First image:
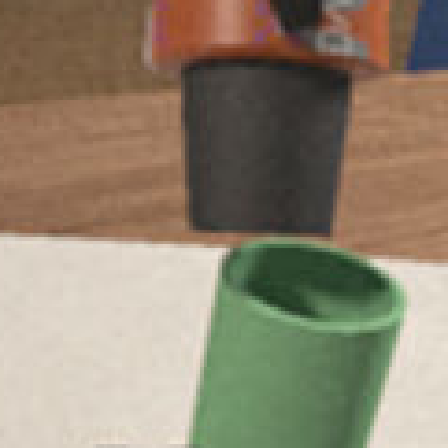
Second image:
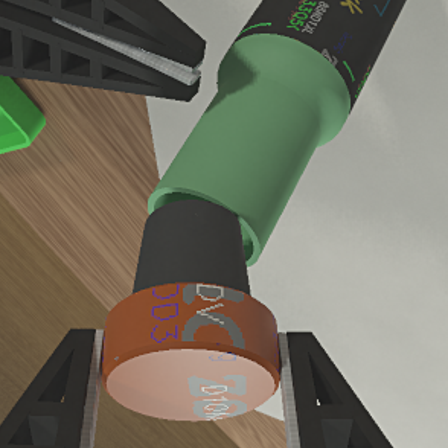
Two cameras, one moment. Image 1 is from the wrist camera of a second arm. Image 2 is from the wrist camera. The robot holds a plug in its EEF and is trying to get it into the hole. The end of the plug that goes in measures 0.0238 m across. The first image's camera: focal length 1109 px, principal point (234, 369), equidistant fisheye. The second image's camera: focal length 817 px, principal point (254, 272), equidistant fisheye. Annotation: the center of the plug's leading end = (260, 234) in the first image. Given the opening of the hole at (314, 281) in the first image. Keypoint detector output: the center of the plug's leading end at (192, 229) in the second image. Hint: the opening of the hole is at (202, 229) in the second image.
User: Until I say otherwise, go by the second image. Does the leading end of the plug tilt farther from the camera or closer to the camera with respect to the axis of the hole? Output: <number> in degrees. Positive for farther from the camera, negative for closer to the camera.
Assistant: 11

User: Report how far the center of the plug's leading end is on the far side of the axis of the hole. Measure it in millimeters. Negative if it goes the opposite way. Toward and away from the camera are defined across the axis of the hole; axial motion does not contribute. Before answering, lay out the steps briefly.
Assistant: The second image: leading end at (192, 229), hole at (202, 229)
The first image: leading end at (260, 234), hole at (314, 281)
Let g be the gap along the axis, d the offset away from the second image's camera, and s the offset to the right in the second image
s ≈ -1.9 mm
In the second image it looks 1.0 mm out along the axis: 0.87 g + 0.49 d = 1.0
In the first image it looks -8.9 mm across the axis (right is positive): 1.0 d - 0.01 s = -8.9
Solving: g = 6.2 mm, d = -8.9 mm
Answer: -8.9

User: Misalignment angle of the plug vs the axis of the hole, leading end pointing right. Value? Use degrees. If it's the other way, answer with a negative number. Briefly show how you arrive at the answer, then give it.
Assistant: Leading end at (192, 229)
30 mm back along its center line: (190, 358)
If it were straight, that would be at (124, 347)
The difference has a component of 62.1 px right
At about 5.24 px/mm, that's 62.1 / 5.24 = 11.9 mm
Its tail end leans asin(11.9 / 30) = 23° that way, so its leading end points left
Answer: -23
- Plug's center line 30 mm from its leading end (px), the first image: (269, 24)
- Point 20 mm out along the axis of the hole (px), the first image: (343, 153)
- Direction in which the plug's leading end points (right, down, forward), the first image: [-0.04, 0.99, 0.11]
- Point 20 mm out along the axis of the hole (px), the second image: (161, 301)
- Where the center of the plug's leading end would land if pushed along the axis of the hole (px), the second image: (205, 207)
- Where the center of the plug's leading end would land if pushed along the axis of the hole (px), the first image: (252, 273)
